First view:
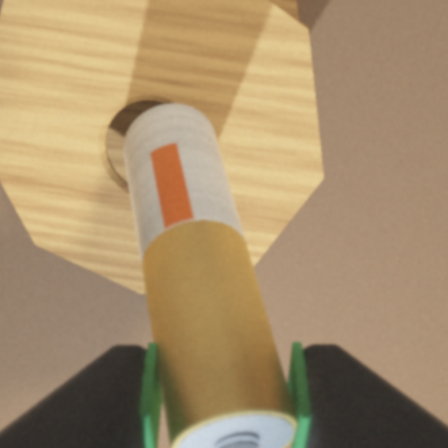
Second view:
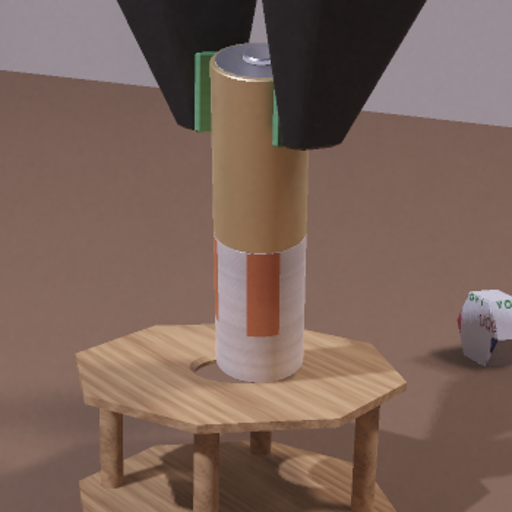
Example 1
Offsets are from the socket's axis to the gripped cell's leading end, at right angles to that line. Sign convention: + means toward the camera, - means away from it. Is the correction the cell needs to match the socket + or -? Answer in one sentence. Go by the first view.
The correction is -.
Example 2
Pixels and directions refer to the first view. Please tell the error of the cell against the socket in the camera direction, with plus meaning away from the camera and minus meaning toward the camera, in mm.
-2.8 mm
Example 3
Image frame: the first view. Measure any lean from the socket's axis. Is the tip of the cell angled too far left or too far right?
Too far left
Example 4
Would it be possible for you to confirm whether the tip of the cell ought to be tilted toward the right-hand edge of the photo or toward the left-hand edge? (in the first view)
It ought to be tilted toward the right-hand edge.
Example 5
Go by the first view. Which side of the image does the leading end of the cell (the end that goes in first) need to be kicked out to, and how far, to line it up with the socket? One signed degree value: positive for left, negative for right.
-14°
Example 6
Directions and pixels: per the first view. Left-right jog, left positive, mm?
3.5 mm
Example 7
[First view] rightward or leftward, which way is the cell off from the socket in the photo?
rightward
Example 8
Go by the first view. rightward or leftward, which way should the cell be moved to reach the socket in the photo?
leftward
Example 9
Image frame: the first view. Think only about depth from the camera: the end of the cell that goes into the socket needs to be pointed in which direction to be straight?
Away from the camera
